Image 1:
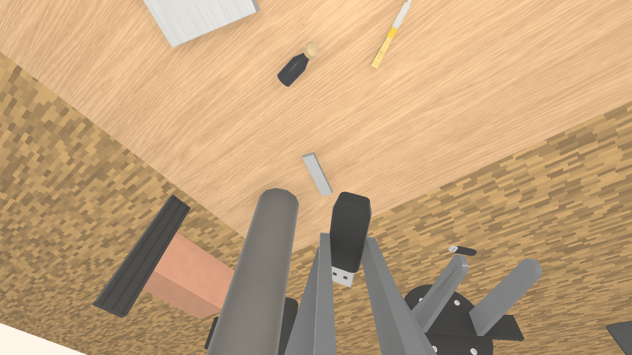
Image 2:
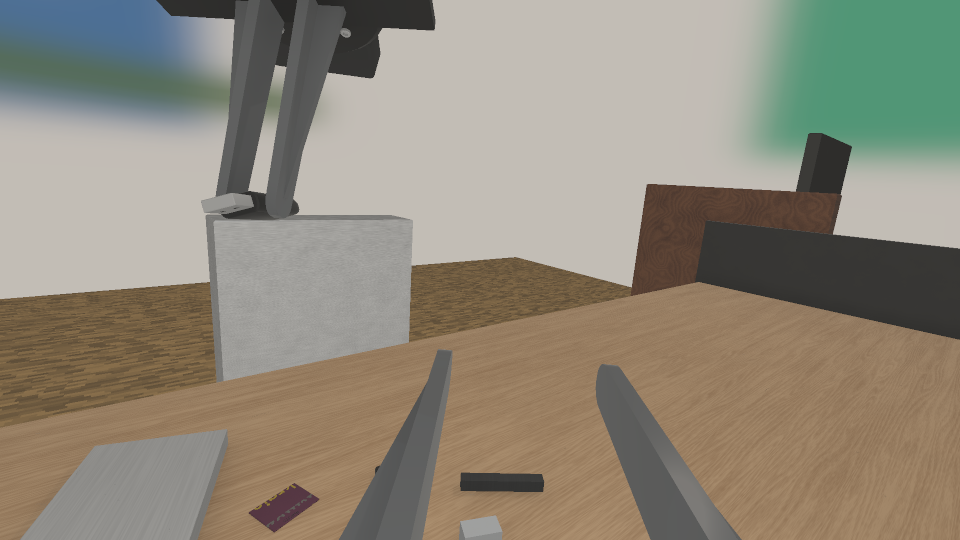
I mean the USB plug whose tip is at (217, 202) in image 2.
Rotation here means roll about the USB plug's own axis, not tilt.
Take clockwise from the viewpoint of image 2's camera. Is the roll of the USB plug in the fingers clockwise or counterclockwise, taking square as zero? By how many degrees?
Counterclockwise, 18 degrees

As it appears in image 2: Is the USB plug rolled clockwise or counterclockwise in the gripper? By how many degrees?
Counterclockwise, 18 degrees

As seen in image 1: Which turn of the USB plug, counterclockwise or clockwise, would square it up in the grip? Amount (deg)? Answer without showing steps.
Counterclockwise, 18 degrees

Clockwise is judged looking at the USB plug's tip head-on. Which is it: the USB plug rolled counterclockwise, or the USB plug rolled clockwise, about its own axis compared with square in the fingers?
Counterclockwise
